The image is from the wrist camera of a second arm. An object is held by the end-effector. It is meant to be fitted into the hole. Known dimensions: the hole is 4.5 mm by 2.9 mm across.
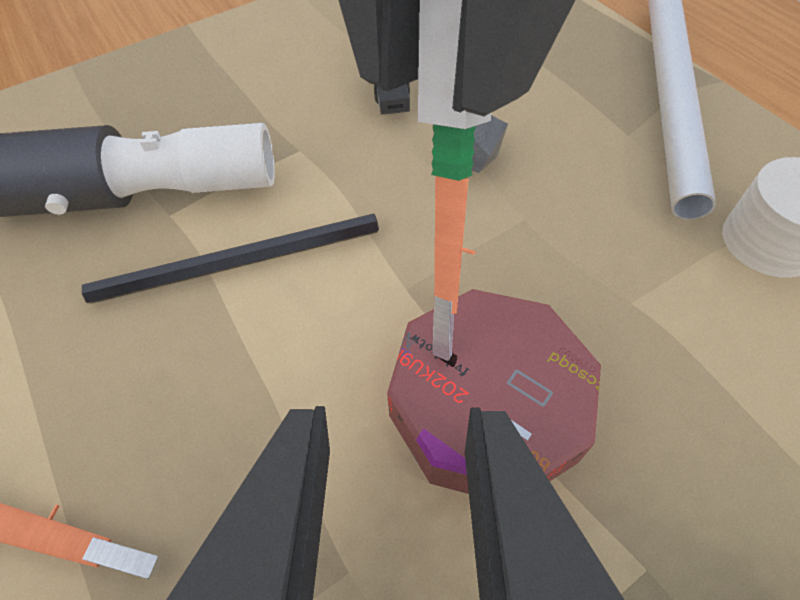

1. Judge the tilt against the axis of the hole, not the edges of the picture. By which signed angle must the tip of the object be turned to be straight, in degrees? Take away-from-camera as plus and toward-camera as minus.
+29°
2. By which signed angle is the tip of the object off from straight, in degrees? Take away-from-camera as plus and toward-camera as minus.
-29°
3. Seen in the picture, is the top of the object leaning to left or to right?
left
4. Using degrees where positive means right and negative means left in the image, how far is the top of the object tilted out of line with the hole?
-3°
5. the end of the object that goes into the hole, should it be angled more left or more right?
left
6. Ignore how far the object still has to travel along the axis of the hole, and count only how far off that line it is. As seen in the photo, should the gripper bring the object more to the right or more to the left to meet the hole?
It should bring it more to the right.
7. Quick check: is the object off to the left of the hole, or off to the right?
It's off to the left.
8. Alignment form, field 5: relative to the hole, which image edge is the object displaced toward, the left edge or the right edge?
Left edge
